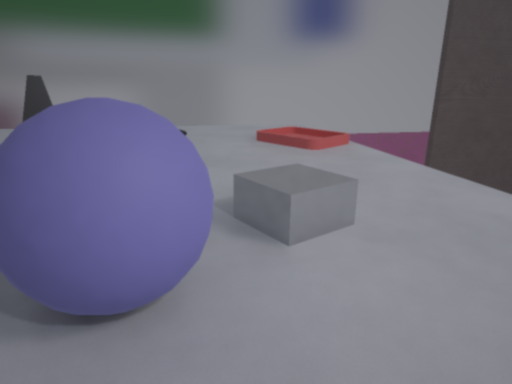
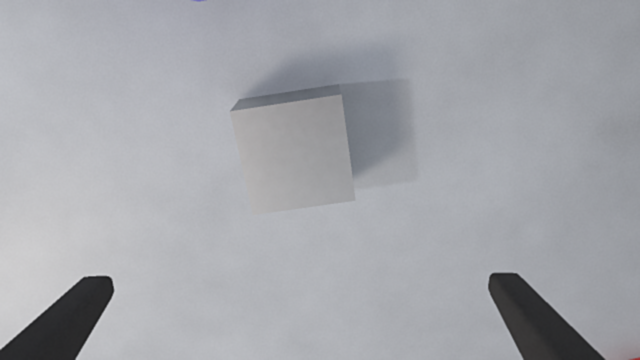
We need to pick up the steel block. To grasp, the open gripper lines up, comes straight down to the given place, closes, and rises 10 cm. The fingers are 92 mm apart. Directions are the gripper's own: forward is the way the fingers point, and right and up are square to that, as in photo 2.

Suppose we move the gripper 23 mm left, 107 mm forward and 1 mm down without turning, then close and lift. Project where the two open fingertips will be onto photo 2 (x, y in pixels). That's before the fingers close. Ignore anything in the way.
(159, 154) and (359, 153)

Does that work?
Yes

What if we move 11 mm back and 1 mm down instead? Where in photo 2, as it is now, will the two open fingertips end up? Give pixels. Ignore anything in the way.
(95, 317) and (504, 313)

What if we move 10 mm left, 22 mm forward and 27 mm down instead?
(124, 319) and (421, 316)

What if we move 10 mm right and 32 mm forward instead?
(189, 225) and (485, 222)
